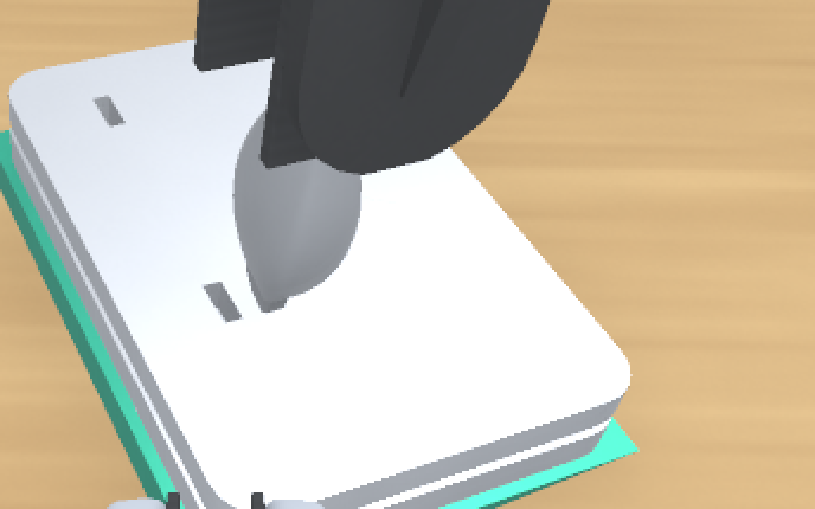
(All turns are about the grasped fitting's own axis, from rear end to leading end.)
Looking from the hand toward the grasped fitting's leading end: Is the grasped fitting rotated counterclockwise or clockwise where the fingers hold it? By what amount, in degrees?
1 deg clockwise
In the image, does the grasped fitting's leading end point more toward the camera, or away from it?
away
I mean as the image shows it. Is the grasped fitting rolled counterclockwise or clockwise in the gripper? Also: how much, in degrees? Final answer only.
1 deg clockwise
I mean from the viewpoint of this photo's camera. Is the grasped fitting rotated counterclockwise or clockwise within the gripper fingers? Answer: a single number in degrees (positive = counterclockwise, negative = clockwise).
-1
